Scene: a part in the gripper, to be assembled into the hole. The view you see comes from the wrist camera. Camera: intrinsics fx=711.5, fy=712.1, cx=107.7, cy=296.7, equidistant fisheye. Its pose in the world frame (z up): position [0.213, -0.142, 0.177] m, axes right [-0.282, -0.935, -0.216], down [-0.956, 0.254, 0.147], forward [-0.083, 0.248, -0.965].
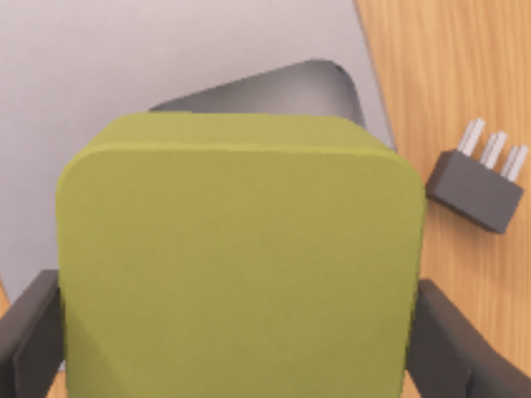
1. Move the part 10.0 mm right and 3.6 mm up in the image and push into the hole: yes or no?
No. Twist the part 17.4 degrees counterclockwise, as seen from its tail end. Then make that move, and slide it straight in.

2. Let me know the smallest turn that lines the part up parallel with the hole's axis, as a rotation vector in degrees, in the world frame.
[0, 0, 0]

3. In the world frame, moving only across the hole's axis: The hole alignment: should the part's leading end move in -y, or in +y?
-y

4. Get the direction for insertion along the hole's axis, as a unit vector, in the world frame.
[0.23, 0.00, -0.97]

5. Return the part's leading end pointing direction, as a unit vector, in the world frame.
[0.23, 0.00, -0.97]
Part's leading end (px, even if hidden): (233, 248)
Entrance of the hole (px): (267, 189)
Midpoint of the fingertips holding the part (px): (237, 309)
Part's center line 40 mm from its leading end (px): (238, 324)
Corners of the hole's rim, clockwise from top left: (124, 114), (345, 49), (397, 263), (192, 318)
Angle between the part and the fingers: 0.0 degrees
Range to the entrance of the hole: 19.4 cm
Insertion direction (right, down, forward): [0.14, -0.37, 0.92]
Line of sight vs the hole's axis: 13.5 degrees

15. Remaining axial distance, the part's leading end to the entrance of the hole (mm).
Hard to tell from nearly end-on: roughly 39 to 59 mm. A look from the side would help.
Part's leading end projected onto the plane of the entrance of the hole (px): (229, 200)
